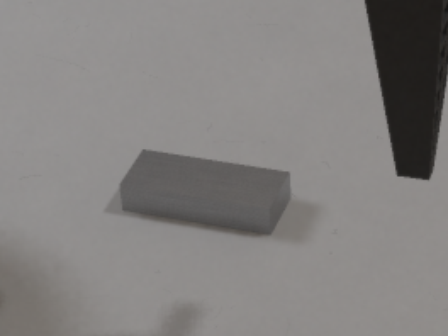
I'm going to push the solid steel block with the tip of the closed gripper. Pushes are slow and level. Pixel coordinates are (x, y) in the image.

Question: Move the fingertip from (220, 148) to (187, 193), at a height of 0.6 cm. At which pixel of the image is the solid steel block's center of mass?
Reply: (205, 191)

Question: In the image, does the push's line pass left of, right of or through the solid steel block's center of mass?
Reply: Left of it

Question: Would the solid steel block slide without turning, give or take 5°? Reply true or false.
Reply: false
